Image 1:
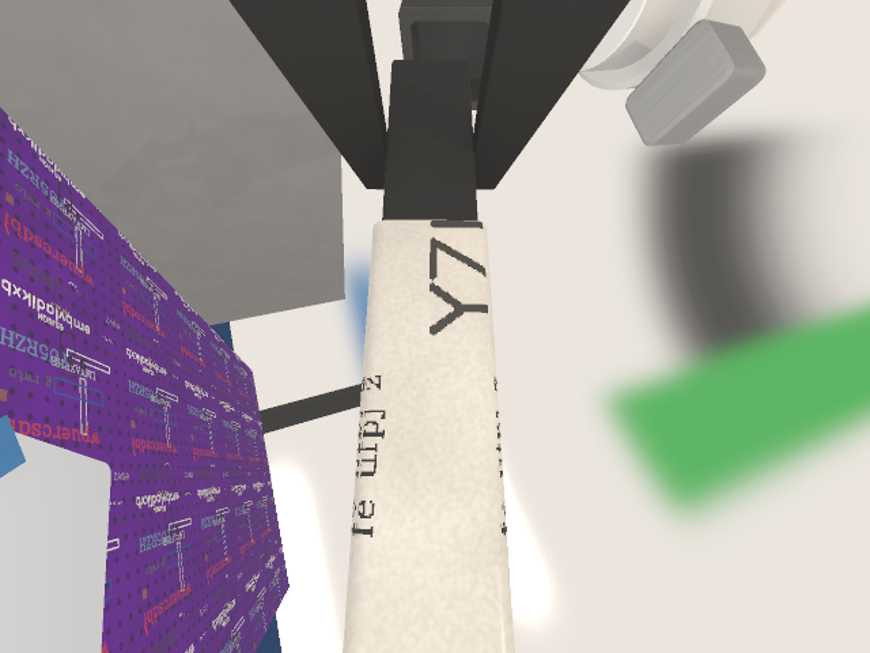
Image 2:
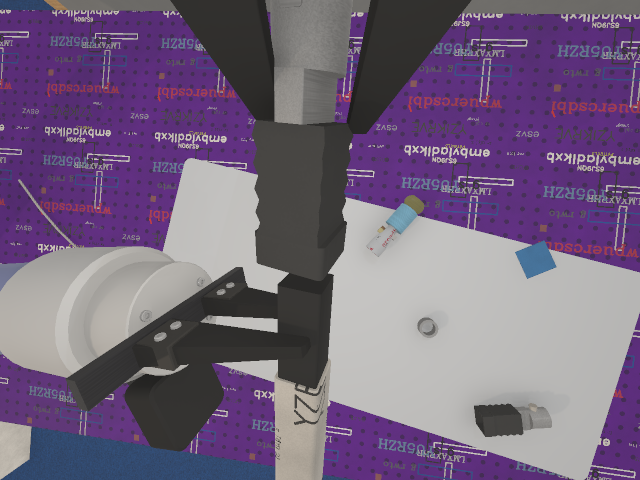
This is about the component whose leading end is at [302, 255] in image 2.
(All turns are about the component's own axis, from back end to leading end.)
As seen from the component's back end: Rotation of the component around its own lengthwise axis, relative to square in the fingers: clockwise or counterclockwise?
clockwise
